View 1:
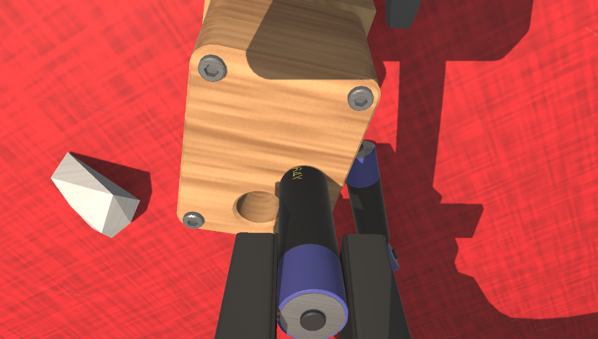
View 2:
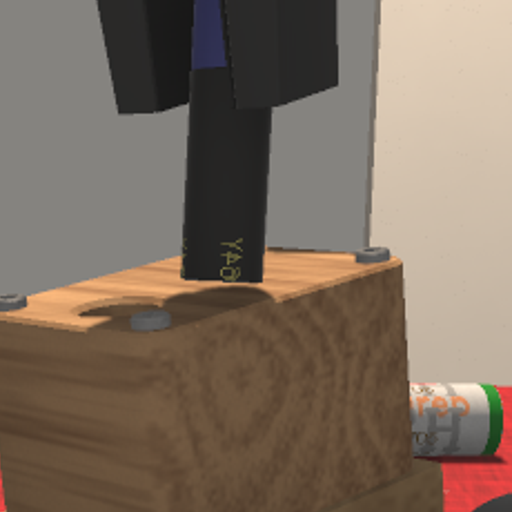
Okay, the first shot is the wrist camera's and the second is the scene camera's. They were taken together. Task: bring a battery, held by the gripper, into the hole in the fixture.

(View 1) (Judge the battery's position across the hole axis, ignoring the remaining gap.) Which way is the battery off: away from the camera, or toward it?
toward
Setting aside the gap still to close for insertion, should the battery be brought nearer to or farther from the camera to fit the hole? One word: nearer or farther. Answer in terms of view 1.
farther
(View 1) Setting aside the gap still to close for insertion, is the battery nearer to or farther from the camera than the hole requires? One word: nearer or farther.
nearer
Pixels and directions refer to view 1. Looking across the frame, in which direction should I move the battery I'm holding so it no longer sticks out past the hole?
To the left.
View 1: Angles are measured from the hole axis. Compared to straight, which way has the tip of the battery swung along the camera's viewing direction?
Away from the camera
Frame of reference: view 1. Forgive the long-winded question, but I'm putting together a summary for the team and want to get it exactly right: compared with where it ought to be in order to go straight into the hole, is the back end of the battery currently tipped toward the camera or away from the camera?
Toward
